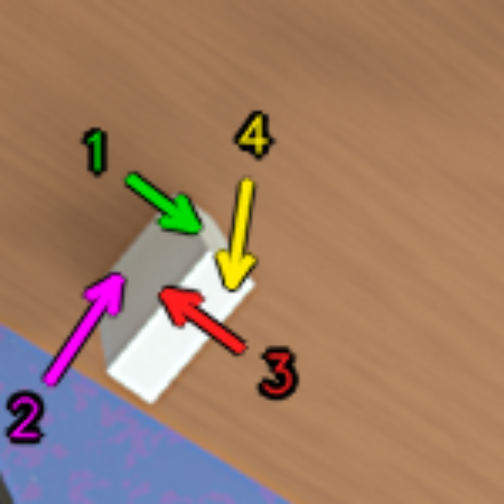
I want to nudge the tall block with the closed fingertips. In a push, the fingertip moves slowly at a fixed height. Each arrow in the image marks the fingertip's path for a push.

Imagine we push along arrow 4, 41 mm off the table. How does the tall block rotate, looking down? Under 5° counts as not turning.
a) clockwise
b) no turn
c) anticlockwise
a
